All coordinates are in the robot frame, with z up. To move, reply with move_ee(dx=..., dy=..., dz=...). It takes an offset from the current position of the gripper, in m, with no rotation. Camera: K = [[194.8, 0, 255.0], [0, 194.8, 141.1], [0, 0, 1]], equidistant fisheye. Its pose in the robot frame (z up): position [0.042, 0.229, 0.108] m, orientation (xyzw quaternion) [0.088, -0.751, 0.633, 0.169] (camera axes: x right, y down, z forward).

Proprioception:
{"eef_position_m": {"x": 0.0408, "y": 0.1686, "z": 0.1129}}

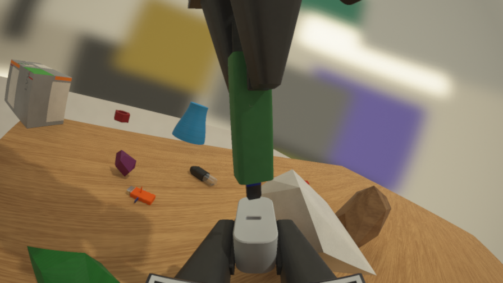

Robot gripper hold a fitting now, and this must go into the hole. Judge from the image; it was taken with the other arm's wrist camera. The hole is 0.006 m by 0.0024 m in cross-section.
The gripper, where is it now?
{"x": 0.0408, "y": 0.1686, "z": 0.1129}
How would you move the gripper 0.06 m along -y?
move_ee(dx=0.0000, dy=-0.0600, dz=0.0000)
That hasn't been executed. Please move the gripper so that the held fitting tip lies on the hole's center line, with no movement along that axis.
move_ee(dx=0.0001, dy=-0.0039, dz=0.0000)
